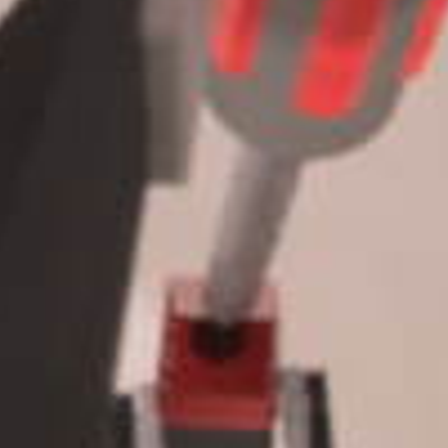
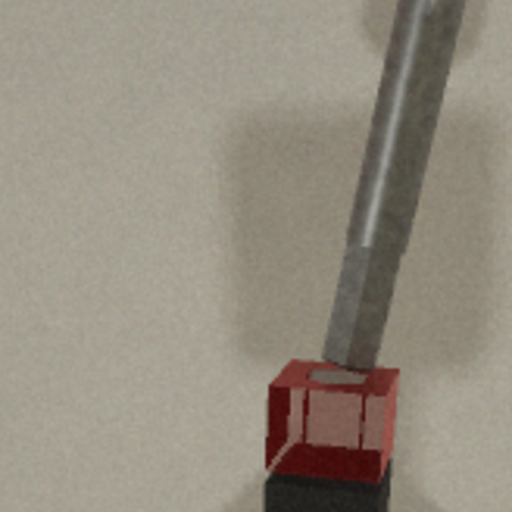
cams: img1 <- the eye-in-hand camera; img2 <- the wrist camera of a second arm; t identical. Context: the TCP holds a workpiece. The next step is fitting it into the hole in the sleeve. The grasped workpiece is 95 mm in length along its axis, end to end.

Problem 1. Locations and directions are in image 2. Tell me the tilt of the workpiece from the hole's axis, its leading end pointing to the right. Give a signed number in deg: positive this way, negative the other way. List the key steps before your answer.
Leading end at (348, 364)
20 mm back along its center line: (404, 119)
If it were straight, that would be at (364, 113)
The difference has a component of 40.9 px to the right
At about 12.75 px/mm, that's 40.9 / 12.75 = 3.2 mm
Its tail end leans asin(3.2 / 20) = 9° that way, so its leading end points to the left
=> -9
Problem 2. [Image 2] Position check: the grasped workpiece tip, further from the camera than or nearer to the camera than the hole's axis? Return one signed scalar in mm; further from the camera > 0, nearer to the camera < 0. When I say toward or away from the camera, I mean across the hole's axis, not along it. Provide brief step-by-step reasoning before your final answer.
Image 2: leading end at (348, 364), hole at (336, 377)
Image 1: leading end at (227, 298), hole at (217, 334)
Let g be the gap along the axis, d the offset away from image 2's camera, and s the offset to the right in image 2
s ≈ 0.9 mm
In image 2 it looks 1.1 mm out along the axis: 0.97 g + 0.23 d = 1.1
In image 1 it looks 2.8 mm out along the axis: 0.39 g + 0.92 d - 0.03 s = 2.8
Solving: g = 0.5 mm, d = 2.9 mm
=> 2.9
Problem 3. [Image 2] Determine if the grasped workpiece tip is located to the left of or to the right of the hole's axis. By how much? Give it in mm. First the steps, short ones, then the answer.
Leading end at (348, 364), hole at (336, 377)
Gap along the axis ≈ 0.5 mm
Pushed straight in, it lands at (348, 369)
Its miss has a component of 11.3 px to the right
Scale that way ≈ 12.03 px/mm
Offset = 11.3 / 12.03 = 0.9 mm
=> 0.9 mm right
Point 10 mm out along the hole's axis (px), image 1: (214, 282)
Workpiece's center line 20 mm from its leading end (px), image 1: (263, 182)
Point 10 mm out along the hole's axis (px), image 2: (343, 253)
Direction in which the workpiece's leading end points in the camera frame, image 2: [-0.22, 0.92, 0.34]
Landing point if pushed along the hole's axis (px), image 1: (228, 300)
